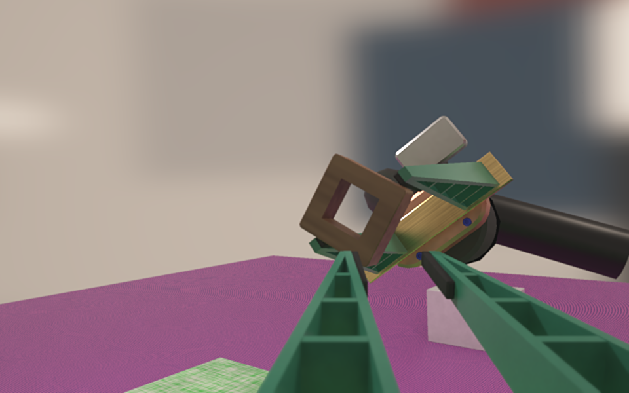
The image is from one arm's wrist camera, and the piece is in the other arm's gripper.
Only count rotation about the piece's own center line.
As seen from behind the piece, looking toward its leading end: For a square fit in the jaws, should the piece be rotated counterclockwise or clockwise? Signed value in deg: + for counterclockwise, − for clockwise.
25
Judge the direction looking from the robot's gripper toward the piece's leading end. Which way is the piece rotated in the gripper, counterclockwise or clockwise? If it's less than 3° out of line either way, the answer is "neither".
Clockwise
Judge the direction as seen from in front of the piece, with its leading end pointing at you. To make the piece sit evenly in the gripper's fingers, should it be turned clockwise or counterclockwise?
Clockwise
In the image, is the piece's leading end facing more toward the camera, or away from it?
Toward
